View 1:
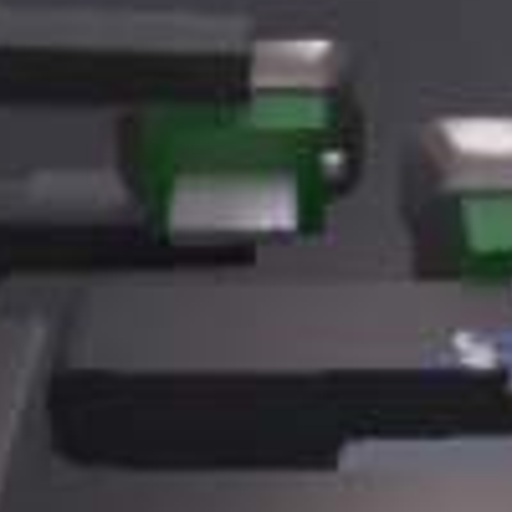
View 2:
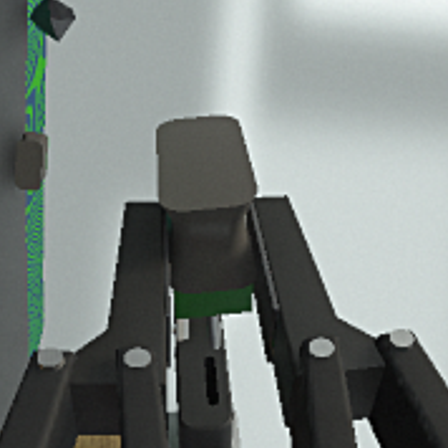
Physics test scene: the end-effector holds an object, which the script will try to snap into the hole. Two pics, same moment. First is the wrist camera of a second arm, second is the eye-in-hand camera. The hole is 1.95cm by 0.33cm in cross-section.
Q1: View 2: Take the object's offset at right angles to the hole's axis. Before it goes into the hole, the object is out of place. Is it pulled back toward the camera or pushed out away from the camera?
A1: Pushed out

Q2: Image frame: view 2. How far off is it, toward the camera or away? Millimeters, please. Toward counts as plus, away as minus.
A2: -2.8 mm

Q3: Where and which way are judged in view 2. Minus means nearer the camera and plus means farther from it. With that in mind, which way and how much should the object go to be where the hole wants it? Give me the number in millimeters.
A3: -2.8 mm

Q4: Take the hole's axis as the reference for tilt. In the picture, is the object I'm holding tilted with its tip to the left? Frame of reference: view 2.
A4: No

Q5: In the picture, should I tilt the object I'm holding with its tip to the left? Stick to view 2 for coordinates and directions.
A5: Yes

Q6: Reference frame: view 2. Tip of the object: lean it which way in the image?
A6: Left
